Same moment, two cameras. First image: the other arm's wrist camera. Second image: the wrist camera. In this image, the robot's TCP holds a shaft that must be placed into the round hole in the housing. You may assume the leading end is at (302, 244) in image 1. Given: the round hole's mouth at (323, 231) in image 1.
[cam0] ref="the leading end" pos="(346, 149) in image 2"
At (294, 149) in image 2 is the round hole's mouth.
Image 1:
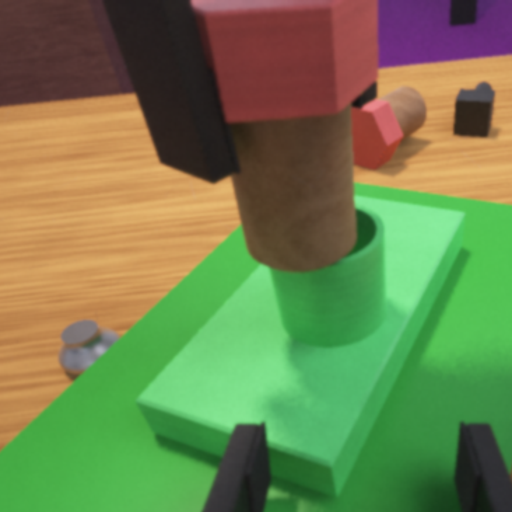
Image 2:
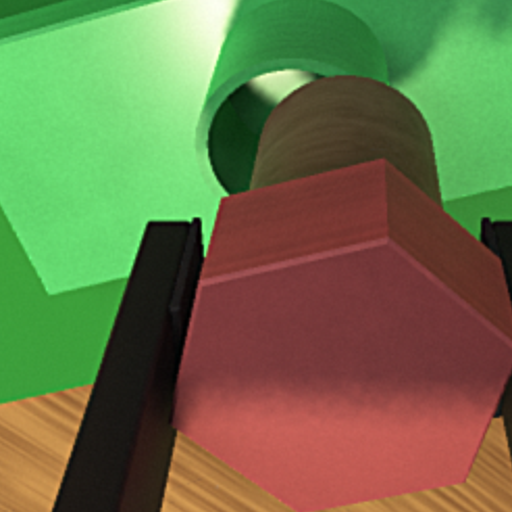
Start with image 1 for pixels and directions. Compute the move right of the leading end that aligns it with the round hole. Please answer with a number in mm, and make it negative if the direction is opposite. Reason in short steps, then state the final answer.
Leading end at (302, 244), round hole at (323, 231)
Gap along the axis ≈ 0.5 mm
Pushed straight in, it lands at (302, 246)
Its miss has a component of 23.0 px left
Scale that way ≈ 3.59 px/mm
Offset = 23.0 / 3.59 = 6.4 mm
Answer: 6.4

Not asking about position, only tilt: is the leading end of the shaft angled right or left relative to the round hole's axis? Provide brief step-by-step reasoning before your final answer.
Leading end at (302, 244)
50 mm back along its center line: (274, 33)
If it were straight, that would be at (268, 33)
The difference has a component of 6.7 px right
At about 4.92 px/mm, that's 6.7 / 4.92 = 1.4 mm
Its rear end leans asin(1.4 / 50) = 2° that way, so its leading end points left
Answer: Left

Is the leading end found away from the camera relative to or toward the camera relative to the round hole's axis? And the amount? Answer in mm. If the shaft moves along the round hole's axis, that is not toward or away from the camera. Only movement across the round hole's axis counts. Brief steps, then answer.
Image 1: leading end at (302, 244), round hole at (323, 231)
Image 2: leading end at (346, 149), round hole at (294, 149)
Let g be the gap along the axis, d the offset away from image 1's camera, and s the offset to the right in image 1
s ≈ -6.4 mm
In image 1 it looks -2.9 mm out along the axis: 0.86 g + 0.51 d + 0.01 s = -2.9
In image 2 it looks 8.9 mm across the axis (right is positive): -0.59 d - 0.8 s = 8.9
Solving: g = 0.5 mm, d = -6.4 mm
Answer: 6.4 mm toward
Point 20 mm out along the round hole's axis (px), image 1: (315, 162)
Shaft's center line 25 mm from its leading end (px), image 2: (344, 230)
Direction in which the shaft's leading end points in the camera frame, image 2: [0.02, -0.43, 0.90]
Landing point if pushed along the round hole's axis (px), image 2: (346, 148)

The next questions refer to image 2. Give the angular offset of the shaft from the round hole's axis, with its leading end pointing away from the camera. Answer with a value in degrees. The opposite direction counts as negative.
1
